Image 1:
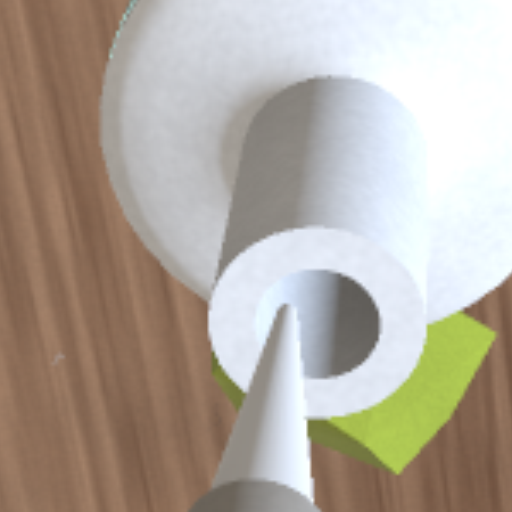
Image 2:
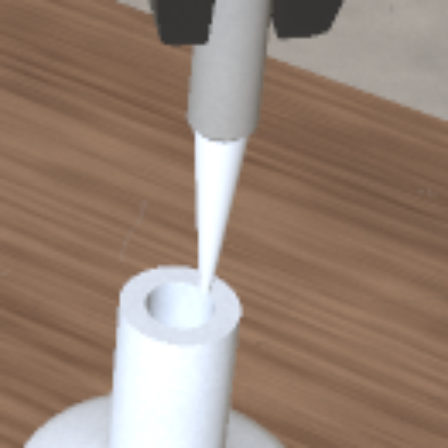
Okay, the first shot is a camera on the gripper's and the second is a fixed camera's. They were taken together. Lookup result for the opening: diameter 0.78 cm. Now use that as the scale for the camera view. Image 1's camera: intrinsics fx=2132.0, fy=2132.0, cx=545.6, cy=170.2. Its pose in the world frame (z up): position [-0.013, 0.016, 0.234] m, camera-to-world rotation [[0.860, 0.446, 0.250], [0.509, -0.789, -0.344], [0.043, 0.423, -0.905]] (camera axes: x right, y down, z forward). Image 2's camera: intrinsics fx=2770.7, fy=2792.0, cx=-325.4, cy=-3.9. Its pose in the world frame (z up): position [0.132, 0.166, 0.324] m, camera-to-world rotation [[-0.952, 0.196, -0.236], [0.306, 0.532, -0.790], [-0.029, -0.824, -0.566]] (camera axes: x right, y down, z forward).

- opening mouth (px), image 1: [317, 324]
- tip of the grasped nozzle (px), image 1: [287, 312]
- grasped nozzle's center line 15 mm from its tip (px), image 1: [268, 446]
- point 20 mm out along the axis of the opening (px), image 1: [297, 507]
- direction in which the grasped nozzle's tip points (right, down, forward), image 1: [-0.04, -0.42, 0.90]
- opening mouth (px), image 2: [179, 305]
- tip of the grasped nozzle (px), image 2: [205, 291]
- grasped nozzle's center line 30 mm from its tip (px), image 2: [227, 73]
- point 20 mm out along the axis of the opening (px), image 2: [193, 163]
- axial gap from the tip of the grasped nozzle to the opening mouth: 2.1 mm
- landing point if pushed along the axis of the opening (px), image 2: [203, 305]
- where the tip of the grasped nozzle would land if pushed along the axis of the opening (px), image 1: [289, 296]
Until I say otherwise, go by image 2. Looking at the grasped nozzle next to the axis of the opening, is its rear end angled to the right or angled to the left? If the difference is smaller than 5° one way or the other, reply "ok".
ok
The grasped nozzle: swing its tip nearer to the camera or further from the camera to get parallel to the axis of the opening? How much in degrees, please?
0°
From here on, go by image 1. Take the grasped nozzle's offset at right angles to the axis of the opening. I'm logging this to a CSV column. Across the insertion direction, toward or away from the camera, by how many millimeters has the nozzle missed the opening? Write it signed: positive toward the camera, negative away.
1.8
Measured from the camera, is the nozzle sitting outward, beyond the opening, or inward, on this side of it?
Inward
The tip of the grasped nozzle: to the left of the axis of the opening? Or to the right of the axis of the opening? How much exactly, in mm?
left, 2.0 mm
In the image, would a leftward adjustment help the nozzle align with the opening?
No
